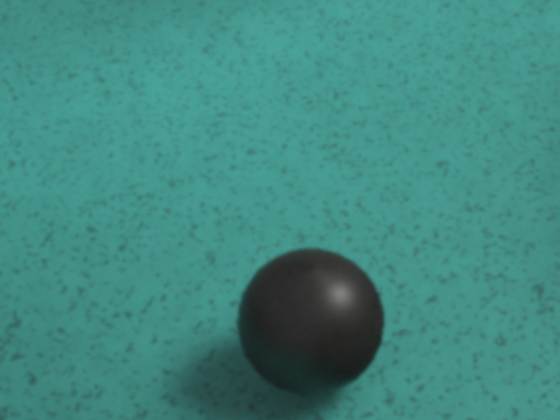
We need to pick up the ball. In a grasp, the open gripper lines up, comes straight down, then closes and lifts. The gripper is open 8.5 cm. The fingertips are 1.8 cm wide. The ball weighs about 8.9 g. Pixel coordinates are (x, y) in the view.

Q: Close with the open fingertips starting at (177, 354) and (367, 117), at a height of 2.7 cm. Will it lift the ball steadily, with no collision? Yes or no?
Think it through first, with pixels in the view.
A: Way in: clear.
The fingers overlap it by 0.3 cm from their tips.
They meet a corner or a slope.
That's too steep for friction to hold.
Answer: No
